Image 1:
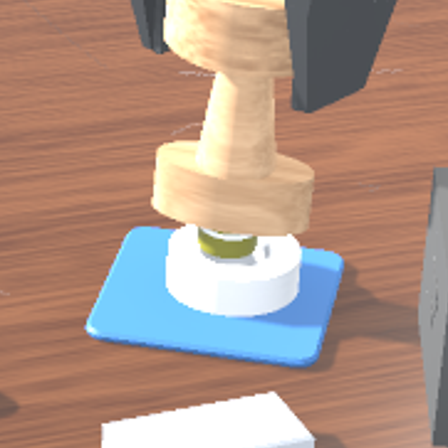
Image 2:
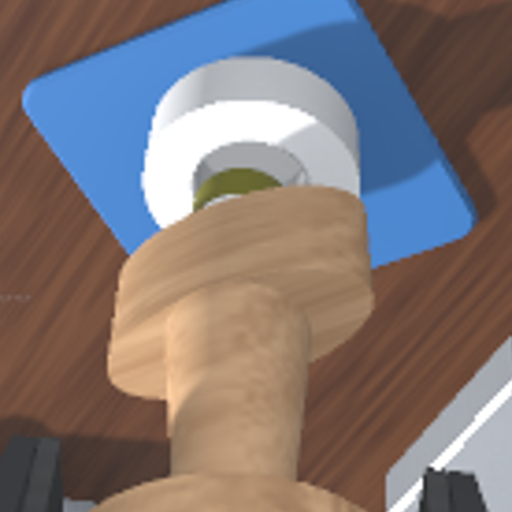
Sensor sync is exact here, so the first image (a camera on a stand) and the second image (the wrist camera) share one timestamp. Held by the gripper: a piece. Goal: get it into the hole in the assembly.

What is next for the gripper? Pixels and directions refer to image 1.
Shift the piece 1.7 mm right and 0.6 mm to the far side. Then push it straight in.
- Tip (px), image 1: (226, 244)
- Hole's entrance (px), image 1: (234, 249)
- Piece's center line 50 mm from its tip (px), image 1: (250, 21)
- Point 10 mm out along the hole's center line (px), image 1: (238, 205)
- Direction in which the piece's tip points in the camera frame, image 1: [-0.11, 0.88, 0.46]
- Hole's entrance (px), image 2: (251, 187)
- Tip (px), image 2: (242, 203)
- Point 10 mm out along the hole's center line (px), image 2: (246, 251)
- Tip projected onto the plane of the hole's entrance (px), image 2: (242, 196)
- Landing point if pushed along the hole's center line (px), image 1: (226, 249)
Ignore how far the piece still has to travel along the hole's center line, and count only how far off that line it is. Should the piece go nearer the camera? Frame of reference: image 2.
Yes
